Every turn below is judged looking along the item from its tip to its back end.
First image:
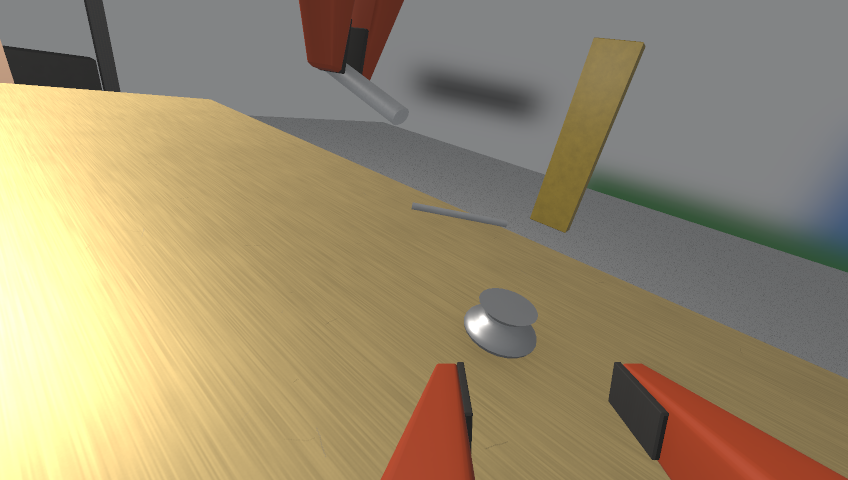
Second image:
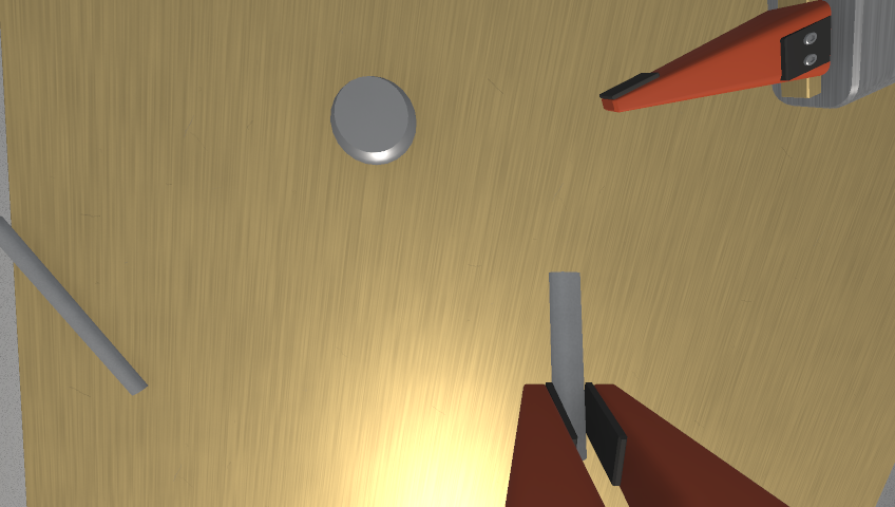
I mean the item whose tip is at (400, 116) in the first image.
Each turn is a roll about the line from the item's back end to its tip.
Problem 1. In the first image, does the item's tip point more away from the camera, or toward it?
toward

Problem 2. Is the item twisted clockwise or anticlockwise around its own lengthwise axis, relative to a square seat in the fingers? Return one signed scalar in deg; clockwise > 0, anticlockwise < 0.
-24
